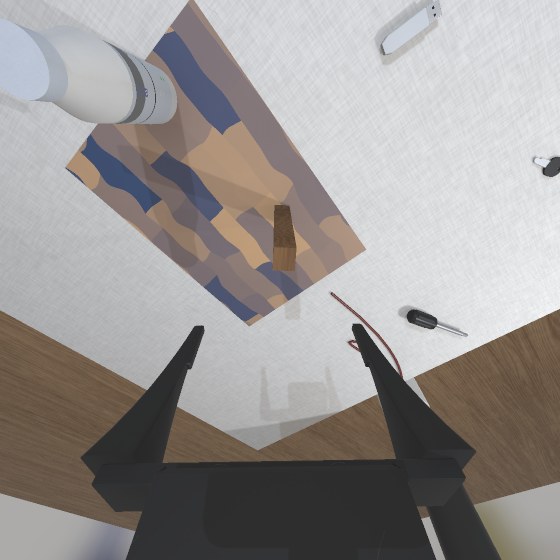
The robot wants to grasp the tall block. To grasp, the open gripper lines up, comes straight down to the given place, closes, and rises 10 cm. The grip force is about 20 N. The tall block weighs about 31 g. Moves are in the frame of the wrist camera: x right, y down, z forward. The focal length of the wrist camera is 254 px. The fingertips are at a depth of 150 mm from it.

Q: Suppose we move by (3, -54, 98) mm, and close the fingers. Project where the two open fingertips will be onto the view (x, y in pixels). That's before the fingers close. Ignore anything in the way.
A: (237, 253) and (326, 252)

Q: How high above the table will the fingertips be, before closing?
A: 91 mm

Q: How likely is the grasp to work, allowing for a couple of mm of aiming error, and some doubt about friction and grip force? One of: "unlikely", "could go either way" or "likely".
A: could go either way

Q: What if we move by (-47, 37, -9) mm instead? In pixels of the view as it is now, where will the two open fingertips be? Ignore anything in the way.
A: (113, 398) and (271, 396)

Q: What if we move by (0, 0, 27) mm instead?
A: (216, 320) and (340, 318)

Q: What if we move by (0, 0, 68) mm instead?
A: (228, 312) and (329, 311)

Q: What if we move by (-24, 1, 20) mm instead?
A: (177, 323) and (308, 322)

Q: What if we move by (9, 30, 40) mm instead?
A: (232, 357) and (348, 356)

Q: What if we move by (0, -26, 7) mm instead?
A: (208, 283) and (348, 281)

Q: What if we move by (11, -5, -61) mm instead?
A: (183, 346) and (432, 343)

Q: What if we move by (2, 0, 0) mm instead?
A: (207, 327) and (354, 326)
